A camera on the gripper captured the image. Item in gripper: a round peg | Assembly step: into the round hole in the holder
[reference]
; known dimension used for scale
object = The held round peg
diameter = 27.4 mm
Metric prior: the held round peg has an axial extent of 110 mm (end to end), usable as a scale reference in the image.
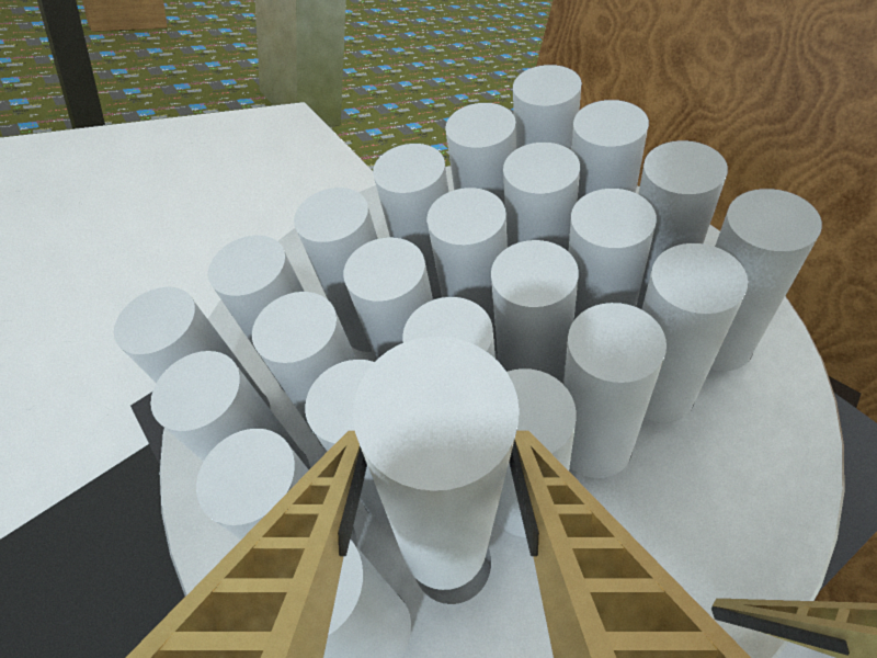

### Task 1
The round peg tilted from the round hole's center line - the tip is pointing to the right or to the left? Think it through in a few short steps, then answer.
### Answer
Tip at [444, 543]
50 mm back along its center line: [441, 503]
If it were straight, that would be at [421, 489]
The difference has a component of 20.2 px to the right
At about 3.93 px/mm, that's 20.2 / 3.93 = 5.1 mm
Its rear end leans asin(5.1 / 50) = 6° that way, so its tip points to the left
So: left
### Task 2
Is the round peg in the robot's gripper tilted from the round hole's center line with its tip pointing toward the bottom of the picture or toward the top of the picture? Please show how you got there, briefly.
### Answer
Tip at [444, 543]
50 mm back along its center line: [441, 503]
If it were straight, that would be at [421, 489]
The difference has a component of 14.4 px toward the bottom of the picture
At about 3.87 px/mm, that's 14.4 / 3.87 = 3.7 mm
Its rear end leans asin(3.7 / 50) = 4° that way, so its tip points toward the top of the picture
So: up
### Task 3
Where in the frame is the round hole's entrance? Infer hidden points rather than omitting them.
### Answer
[451, 561]
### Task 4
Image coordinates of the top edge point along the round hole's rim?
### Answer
[451, 522]
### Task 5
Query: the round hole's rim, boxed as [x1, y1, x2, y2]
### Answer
[412, 522, 491, 604]
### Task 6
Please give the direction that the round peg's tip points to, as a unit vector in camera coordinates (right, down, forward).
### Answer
[0.02, 0.51, 0.86]
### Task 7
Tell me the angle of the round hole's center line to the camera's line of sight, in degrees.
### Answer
15
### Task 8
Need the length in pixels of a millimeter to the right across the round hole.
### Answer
2.8
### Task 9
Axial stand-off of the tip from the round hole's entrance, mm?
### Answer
Unclear from nearly end-on: roughly 14 to 38 mm. A side view would settle it.
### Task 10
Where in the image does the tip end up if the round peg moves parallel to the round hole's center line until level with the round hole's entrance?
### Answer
[451, 562]
